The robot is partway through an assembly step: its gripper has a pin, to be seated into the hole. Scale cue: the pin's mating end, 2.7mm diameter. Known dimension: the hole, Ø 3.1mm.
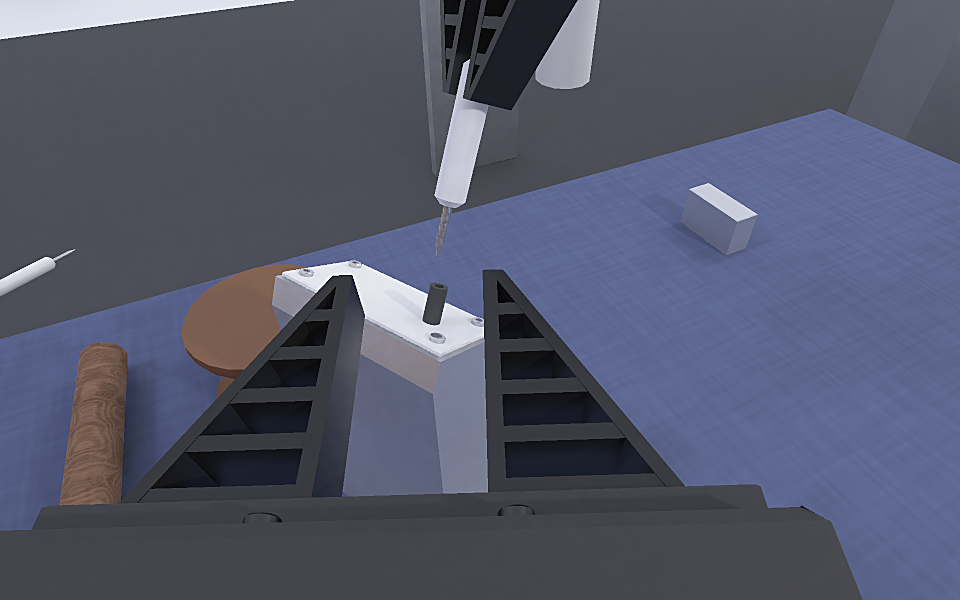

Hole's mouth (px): (439, 286)
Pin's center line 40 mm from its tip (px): (466, 124)
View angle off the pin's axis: 73.4 deg
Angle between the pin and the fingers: 0.0 deg
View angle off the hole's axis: 71.2 deg
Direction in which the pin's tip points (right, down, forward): [-0.24, 0.91, 0.34]

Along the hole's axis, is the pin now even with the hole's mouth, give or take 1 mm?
No
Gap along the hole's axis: 10 mm
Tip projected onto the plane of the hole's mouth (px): (430, 285)

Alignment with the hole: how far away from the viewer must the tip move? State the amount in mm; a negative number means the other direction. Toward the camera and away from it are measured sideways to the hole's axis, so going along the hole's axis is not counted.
2

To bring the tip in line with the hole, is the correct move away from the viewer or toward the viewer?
Away
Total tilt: 0.7 deg
